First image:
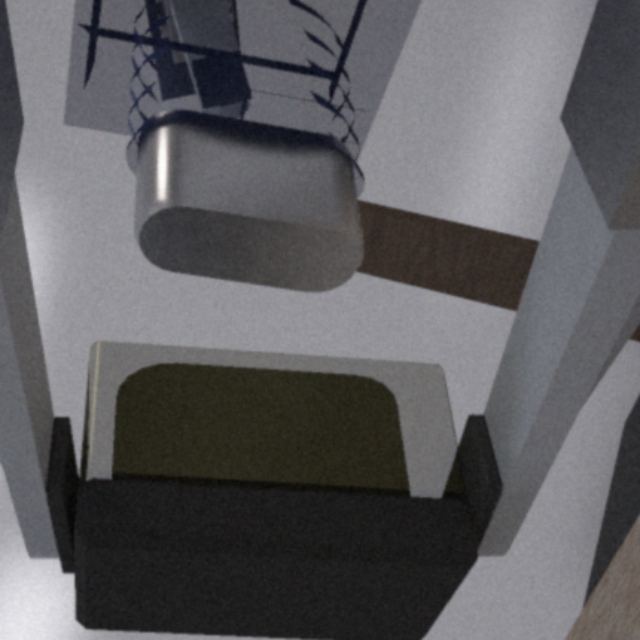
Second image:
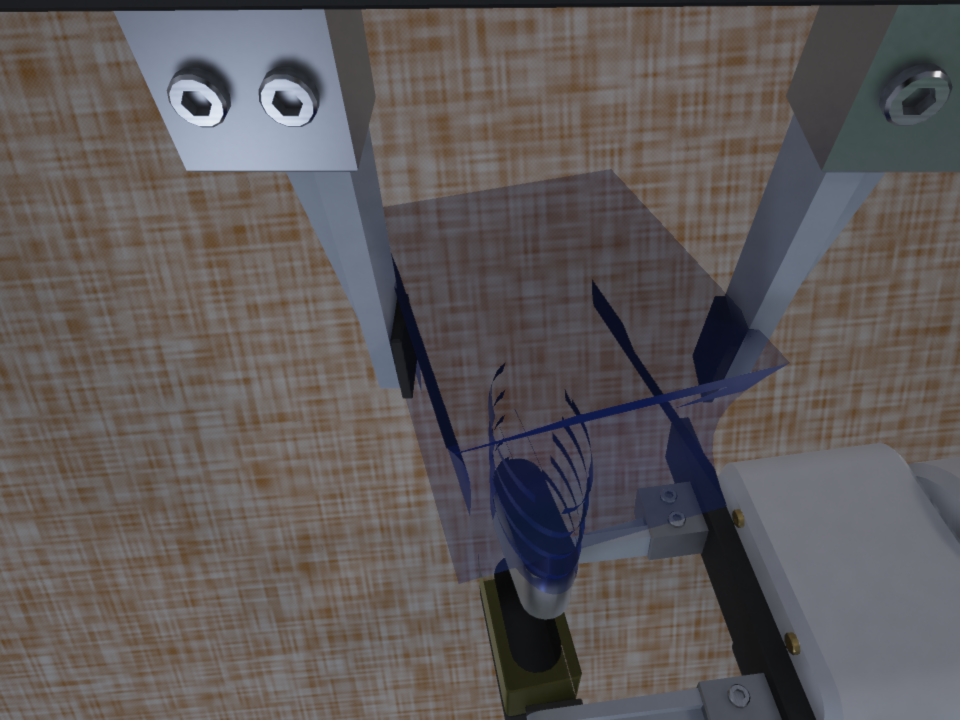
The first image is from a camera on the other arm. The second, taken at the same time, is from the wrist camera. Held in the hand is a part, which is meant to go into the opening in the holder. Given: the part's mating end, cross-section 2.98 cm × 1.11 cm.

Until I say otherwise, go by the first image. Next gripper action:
Twist the part 5.6 deg clockwise, as seen from its tail end. Then push it straight in.
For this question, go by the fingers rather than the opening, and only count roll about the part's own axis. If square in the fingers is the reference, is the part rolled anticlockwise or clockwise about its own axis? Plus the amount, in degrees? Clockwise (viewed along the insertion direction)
Anticlockwise, 18.6 deg
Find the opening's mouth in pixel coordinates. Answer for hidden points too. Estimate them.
(257, 407)
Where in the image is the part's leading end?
(250, 251)
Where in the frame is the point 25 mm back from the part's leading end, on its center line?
(244, 129)
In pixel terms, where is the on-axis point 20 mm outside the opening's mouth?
(251, 281)
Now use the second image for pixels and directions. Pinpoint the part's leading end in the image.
(529, 559)
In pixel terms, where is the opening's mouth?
(526, 609)
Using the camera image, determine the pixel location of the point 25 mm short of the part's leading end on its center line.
(533, 497)
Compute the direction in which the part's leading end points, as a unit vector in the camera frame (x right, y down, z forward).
[0.02, 0.72, 0.69]
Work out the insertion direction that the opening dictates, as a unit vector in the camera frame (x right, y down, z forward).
[0.02, 0.72, 0.69]
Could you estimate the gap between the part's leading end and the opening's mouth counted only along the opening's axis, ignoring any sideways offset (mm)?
25.3 mm
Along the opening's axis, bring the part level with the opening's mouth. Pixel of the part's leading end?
(526, 609)
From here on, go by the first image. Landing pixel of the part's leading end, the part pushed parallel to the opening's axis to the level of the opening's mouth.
(257, 406)
